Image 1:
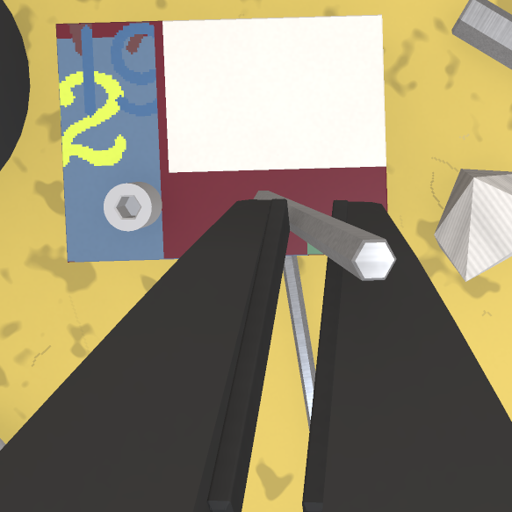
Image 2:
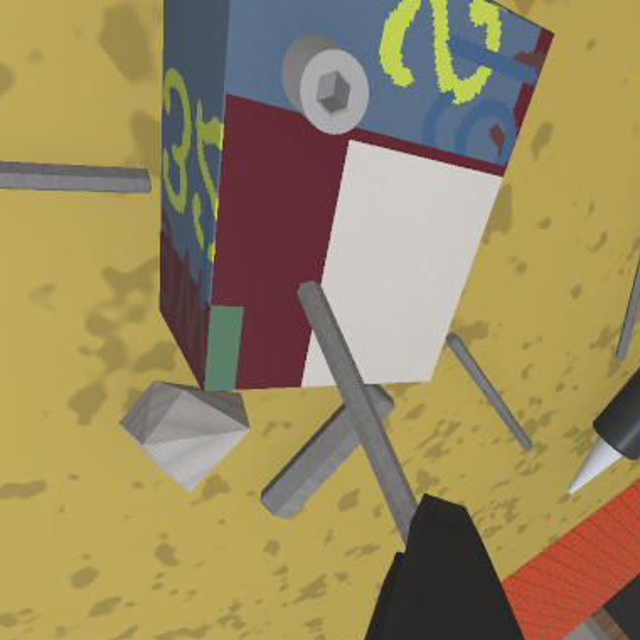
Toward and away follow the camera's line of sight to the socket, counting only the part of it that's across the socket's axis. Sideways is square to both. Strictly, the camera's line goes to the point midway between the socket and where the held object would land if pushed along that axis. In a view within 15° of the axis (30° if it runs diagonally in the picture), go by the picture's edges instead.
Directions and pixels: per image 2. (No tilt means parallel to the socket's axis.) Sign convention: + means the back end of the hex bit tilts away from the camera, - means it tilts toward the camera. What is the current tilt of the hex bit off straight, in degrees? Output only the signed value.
+10
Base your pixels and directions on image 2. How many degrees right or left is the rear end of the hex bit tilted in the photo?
14° left.
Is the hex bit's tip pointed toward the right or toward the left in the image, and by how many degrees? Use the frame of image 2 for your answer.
Toward the right, 14°
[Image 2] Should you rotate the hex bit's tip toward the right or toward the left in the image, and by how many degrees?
Toward the left, 14°
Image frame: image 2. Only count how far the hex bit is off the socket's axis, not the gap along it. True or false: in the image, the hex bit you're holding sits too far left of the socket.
True
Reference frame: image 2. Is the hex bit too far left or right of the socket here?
left
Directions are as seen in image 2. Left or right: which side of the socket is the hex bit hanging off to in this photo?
left
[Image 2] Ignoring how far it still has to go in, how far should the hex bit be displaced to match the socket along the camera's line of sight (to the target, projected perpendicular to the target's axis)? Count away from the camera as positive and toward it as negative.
-13 mm
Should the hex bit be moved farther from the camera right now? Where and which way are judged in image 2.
No
